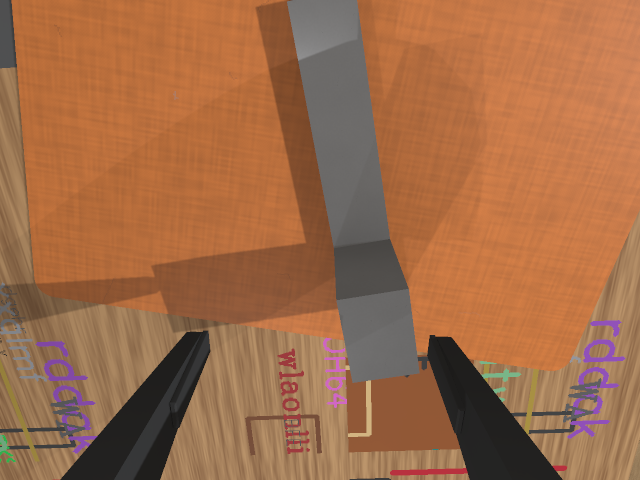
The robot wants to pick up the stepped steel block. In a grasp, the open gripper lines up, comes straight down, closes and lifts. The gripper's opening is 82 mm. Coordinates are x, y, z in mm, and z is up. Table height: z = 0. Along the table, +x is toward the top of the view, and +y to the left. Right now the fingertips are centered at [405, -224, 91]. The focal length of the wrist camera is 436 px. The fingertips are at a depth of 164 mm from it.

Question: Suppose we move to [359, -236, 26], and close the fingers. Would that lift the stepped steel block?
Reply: No
